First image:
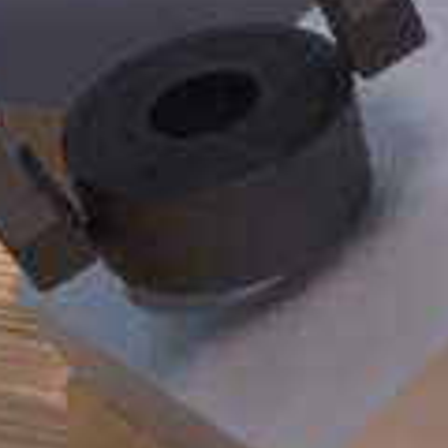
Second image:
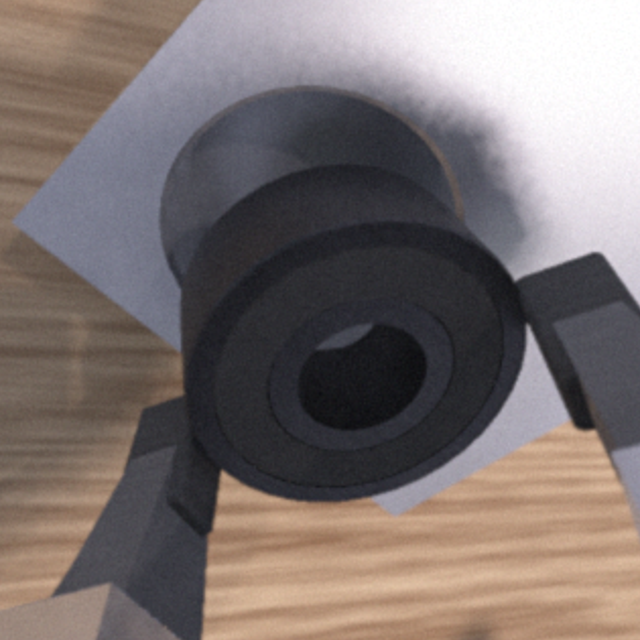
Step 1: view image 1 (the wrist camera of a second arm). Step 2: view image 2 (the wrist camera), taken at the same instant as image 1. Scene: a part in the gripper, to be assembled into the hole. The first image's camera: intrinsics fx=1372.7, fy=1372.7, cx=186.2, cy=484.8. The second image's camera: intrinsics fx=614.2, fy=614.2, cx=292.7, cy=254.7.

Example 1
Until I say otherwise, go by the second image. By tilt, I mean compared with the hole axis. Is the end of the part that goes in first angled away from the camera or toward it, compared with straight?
away

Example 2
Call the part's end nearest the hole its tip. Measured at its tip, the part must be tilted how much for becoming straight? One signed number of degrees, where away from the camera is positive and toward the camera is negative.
-2°

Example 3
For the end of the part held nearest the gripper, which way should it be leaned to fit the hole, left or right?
left

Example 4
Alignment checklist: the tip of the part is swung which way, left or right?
left

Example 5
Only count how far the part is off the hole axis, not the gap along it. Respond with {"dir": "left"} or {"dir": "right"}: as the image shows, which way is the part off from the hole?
{"dir": "right"}

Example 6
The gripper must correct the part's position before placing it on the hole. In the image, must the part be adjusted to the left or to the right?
To the left

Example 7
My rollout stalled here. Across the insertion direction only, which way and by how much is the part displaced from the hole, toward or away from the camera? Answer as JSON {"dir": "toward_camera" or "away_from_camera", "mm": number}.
{"dir": "away_from_camera", "mm": 7.0}

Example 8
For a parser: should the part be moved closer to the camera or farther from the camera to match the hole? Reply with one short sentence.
It should be moved closer to the camera.
